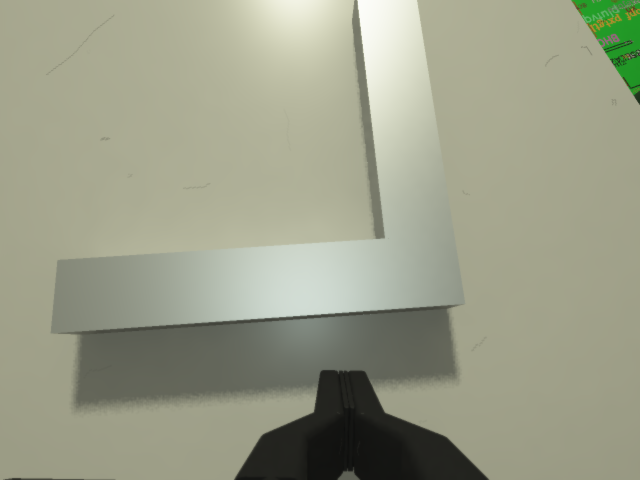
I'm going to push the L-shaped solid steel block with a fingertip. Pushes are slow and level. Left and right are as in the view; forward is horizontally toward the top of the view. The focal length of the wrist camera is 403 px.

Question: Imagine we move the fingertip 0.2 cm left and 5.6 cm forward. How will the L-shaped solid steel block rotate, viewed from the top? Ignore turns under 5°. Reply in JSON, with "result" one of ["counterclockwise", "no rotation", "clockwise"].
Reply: {"result": "no rotation"}

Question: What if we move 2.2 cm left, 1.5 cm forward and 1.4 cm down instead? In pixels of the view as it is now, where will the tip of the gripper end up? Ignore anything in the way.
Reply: (281, 350)
